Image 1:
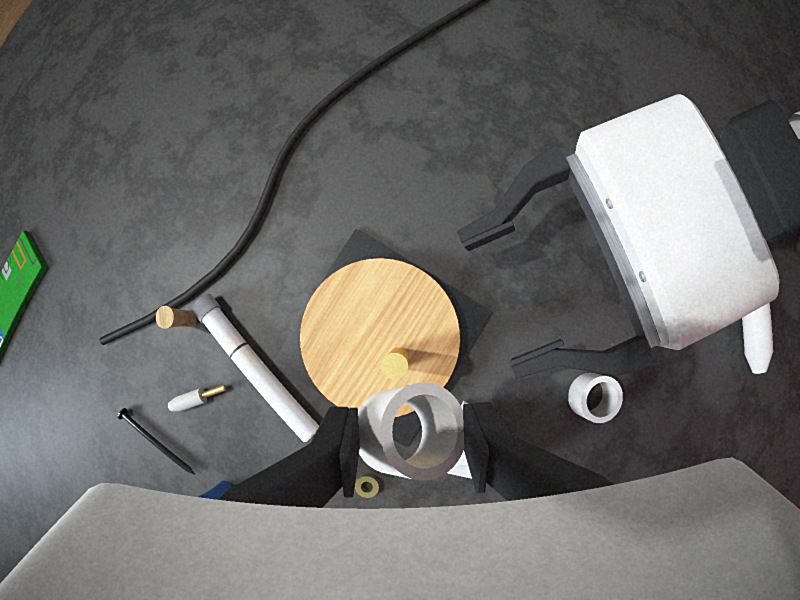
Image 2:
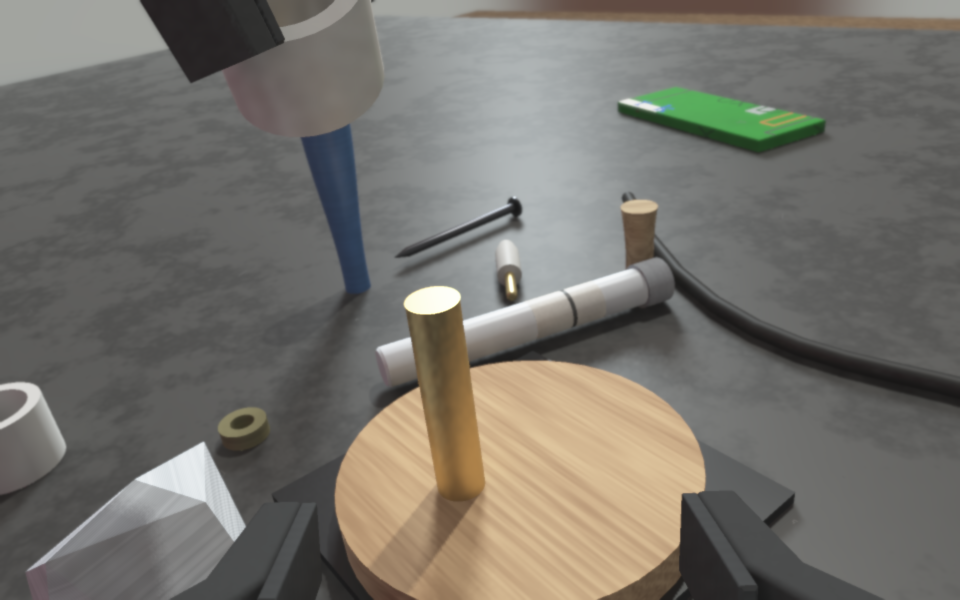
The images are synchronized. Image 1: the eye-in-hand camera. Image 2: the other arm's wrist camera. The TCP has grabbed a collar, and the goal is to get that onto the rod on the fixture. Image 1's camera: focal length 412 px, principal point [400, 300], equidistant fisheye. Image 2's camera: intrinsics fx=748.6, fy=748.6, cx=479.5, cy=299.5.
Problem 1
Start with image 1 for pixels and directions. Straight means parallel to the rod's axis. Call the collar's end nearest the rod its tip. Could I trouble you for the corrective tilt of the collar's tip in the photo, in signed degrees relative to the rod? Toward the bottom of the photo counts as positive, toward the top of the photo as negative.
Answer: -13°
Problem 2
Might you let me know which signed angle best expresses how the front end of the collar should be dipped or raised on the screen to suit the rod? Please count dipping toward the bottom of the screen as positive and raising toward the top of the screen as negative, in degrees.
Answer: -13°
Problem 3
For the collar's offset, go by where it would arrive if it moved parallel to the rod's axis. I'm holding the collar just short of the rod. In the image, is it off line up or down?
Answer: down
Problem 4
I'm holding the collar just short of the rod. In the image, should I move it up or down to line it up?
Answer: up
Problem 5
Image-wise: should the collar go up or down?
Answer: Up
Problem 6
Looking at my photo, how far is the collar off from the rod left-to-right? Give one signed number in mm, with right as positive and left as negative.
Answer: +1.5 mm
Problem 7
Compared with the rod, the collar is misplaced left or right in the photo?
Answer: Right
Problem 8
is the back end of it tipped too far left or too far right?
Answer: right
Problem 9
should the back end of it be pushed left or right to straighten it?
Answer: left
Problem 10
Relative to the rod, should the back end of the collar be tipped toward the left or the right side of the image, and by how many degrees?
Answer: Toward the left side, 28 degrees
